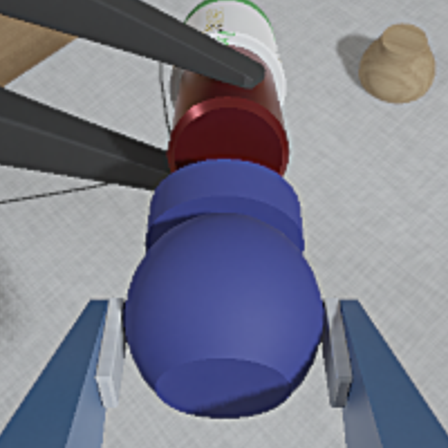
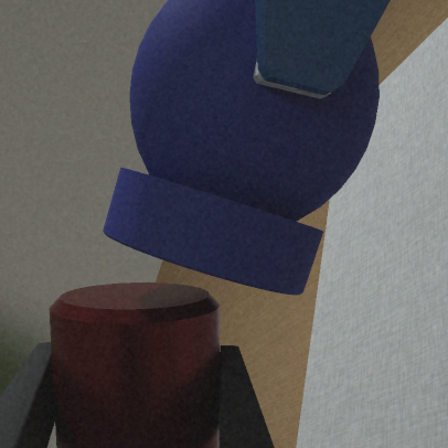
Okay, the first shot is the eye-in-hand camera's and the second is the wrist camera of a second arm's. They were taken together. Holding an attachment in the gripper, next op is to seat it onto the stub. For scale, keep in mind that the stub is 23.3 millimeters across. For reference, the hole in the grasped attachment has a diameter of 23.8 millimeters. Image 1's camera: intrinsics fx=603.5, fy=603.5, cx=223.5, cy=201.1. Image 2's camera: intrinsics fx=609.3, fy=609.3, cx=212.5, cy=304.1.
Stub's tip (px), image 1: (228, 158)
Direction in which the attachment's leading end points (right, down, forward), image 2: [-0.30, 0.94, 0.15]
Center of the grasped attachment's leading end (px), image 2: (203, 262)
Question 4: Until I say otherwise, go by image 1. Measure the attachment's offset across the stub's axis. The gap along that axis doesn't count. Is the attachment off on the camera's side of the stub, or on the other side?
the other side
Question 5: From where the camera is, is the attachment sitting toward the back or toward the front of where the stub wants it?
back
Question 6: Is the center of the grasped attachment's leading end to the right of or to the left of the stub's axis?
Left
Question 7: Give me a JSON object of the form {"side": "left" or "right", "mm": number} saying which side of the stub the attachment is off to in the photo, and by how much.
{"side": "left", "mm": 0.7}
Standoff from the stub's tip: 4.3 mm
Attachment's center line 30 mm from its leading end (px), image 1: (223, 357)
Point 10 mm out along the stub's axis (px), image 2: (133, 221)
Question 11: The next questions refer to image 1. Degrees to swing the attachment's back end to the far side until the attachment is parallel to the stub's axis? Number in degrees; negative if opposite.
-17
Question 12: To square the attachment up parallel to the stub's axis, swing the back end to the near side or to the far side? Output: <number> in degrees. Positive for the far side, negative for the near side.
-17
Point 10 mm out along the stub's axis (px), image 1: (228, 183)
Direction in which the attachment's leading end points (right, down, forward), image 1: [0.01, -0.73, 0.68]
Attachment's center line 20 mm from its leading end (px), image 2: (247, 119)
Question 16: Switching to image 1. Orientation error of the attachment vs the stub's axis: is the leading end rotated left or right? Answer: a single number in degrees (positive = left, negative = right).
-1
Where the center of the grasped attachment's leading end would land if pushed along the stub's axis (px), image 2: (203, 293)
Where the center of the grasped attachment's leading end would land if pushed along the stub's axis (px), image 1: (225, 201)
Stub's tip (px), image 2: (135, 294)
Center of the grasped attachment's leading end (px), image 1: (225, 213)
